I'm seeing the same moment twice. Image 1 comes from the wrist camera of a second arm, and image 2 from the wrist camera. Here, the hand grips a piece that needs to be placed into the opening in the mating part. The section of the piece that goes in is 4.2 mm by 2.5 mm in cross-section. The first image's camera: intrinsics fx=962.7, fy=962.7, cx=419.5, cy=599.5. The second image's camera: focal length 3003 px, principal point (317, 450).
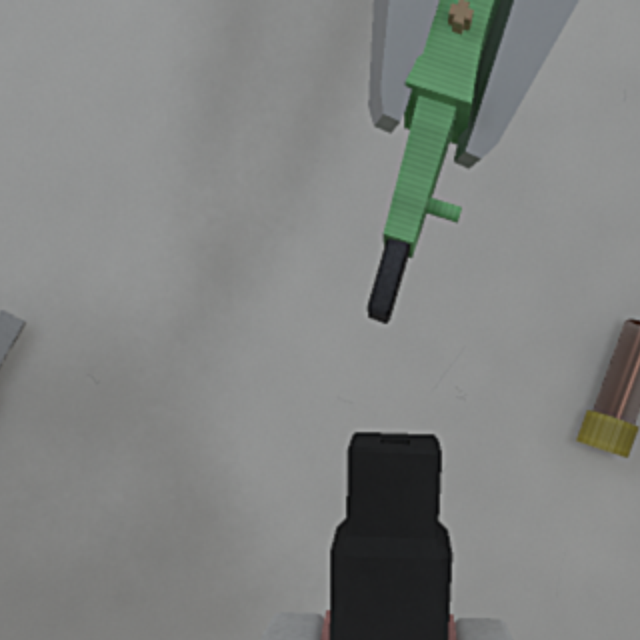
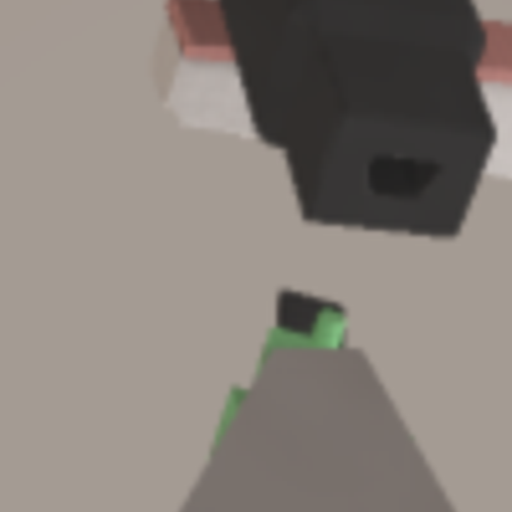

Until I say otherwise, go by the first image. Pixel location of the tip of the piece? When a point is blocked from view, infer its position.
(377, 317)

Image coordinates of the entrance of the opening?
(395, 440)

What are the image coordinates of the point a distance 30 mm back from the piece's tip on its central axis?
(459, 34)

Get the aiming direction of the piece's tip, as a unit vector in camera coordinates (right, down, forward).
[-0.28, 0.96, 0.04]

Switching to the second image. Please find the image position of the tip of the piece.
(306, 311)

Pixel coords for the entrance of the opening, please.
(400, 179)

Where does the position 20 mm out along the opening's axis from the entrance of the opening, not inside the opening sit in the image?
(469, 390)

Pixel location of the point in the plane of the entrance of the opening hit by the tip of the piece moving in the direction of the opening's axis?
(274, 193)

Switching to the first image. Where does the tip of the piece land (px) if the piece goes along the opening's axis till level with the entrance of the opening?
(374, 428)

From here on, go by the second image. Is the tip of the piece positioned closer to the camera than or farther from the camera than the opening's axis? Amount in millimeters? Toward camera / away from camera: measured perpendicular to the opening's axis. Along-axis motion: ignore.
Closer, 1.9 mm

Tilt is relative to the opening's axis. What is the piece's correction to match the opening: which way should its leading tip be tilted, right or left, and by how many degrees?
Left, 5 degrees

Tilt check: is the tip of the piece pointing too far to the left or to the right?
right

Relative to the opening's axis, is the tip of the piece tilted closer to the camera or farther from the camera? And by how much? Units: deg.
Farther, 20°

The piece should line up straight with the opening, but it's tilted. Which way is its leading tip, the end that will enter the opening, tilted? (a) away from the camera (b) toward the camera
a

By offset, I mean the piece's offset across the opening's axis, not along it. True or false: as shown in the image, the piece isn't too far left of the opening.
False

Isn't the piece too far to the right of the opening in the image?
No

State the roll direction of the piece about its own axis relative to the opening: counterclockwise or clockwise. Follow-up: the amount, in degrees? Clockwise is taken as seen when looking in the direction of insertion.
Clockwise, 2°
